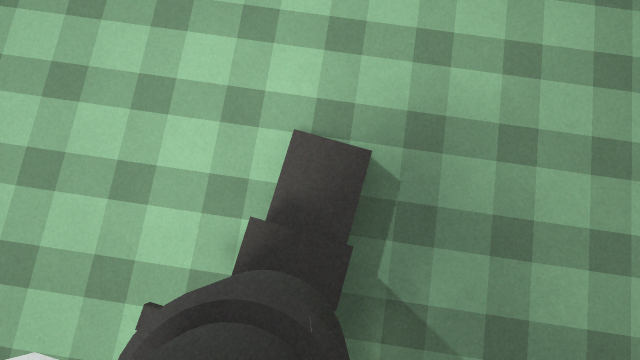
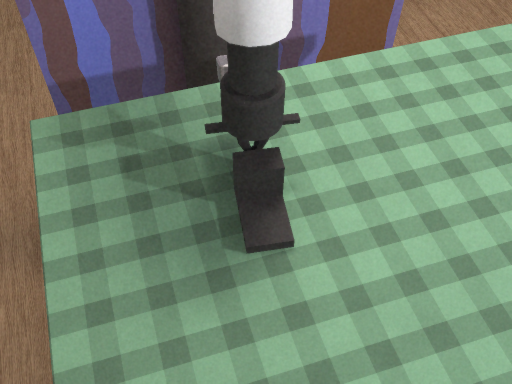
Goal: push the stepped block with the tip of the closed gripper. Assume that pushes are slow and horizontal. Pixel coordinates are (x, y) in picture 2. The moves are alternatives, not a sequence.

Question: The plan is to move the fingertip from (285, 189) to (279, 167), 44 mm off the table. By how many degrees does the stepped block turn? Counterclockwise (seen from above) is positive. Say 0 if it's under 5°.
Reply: 23

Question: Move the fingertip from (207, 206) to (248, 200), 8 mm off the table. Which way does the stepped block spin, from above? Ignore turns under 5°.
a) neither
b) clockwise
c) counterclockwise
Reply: a

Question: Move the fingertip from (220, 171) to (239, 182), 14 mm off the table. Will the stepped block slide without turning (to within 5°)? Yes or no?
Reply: Yes

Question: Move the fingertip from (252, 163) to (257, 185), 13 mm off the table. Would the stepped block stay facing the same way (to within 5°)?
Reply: Yes.

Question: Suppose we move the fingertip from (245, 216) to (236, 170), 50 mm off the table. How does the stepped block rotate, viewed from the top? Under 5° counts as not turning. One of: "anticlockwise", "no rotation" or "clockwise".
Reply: clockwise
